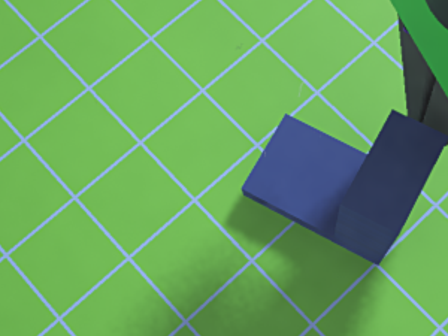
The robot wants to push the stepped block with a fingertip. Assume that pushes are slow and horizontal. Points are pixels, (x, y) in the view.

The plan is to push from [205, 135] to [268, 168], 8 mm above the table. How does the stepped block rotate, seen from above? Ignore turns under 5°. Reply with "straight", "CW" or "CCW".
straight
